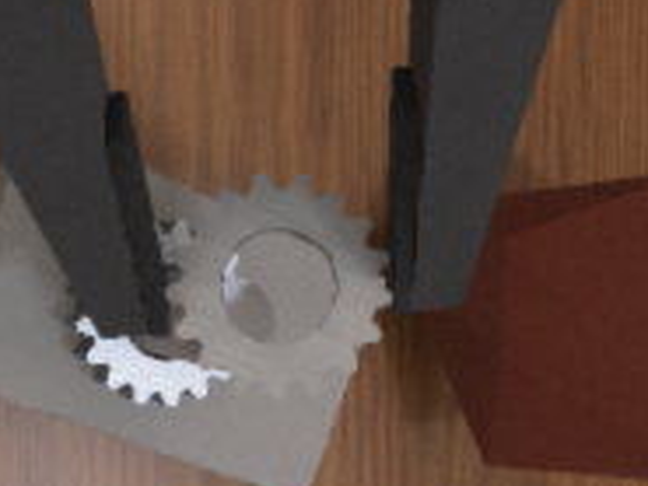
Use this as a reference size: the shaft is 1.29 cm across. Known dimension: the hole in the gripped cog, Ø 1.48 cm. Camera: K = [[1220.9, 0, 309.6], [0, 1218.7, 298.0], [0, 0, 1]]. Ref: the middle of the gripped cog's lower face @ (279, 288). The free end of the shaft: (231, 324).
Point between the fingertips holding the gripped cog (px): (279, 302)
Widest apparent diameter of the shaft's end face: 96 px
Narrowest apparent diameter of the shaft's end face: 87 px
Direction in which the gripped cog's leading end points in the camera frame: [-0.02, 0.03, 1.00]
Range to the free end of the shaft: 16.5 cm
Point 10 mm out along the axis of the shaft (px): (262, 330)
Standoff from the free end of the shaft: 6.5 mm
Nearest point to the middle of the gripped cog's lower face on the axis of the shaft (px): (251, 328)
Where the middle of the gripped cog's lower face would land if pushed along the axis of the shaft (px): (258, 285)
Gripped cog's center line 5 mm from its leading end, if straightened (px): (296, 290)
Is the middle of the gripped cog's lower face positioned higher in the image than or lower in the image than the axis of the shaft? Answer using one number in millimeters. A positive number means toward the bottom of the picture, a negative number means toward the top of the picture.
-5.8
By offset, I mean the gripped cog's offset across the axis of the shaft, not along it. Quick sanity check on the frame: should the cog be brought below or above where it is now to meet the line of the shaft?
Below
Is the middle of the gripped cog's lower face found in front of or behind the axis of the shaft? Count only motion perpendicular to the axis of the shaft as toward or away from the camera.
Behind
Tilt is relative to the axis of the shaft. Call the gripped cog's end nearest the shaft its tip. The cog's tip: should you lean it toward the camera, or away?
toward
